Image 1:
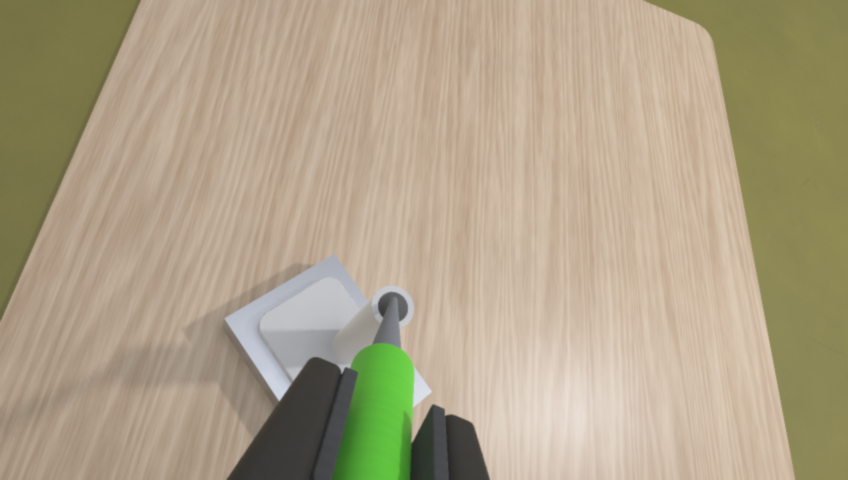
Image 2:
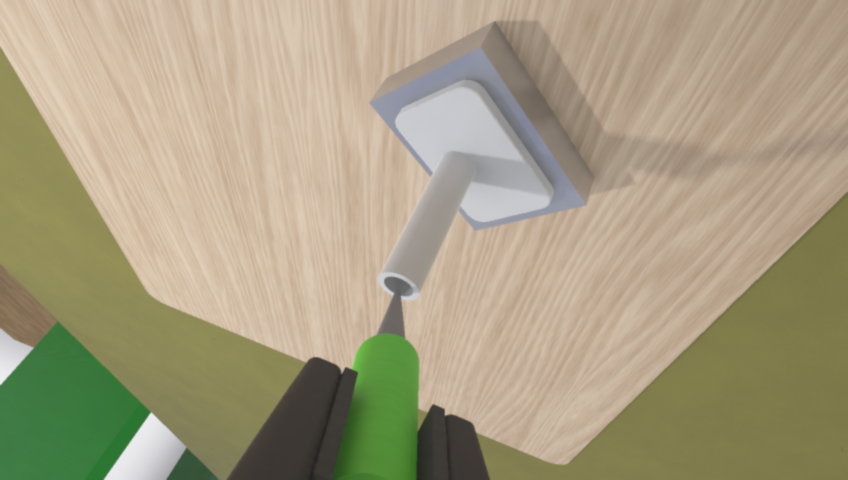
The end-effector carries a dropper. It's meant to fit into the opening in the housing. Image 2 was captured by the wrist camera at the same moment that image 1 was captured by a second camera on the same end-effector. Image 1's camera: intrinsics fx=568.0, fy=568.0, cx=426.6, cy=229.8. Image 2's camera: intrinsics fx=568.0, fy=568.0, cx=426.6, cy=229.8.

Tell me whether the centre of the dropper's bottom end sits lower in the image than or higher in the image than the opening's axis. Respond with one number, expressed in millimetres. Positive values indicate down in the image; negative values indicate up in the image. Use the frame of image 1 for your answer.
-2.0

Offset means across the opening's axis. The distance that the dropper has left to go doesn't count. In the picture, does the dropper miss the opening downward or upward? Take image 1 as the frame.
It misses upward in the picture.

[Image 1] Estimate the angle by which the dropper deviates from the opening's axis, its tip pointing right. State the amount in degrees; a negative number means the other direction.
16

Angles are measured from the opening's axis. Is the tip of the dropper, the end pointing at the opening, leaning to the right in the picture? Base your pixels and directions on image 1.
Yes

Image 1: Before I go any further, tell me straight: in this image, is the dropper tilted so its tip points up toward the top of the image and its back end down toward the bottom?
Yes
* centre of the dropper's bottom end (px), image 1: (394,299)
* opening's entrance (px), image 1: (393,307)
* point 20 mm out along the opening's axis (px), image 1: (417,285)
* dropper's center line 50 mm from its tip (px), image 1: (380,386)
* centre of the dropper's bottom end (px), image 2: (397,292)
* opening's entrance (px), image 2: (398,286)
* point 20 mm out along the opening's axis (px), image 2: (368,346)
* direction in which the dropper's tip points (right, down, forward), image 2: [0.00, -0.23, 0.97]
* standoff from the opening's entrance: 0.7 mm
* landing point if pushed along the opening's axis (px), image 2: (398,290)
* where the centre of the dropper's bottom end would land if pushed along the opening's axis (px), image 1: (393,300)

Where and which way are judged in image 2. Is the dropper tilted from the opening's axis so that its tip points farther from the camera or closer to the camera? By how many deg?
farther, 42 deg

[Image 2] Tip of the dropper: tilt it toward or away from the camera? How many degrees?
Toward, 42°

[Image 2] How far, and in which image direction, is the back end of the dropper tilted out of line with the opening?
6° to the right

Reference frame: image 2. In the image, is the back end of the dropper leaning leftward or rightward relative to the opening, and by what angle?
Rightward, 6°
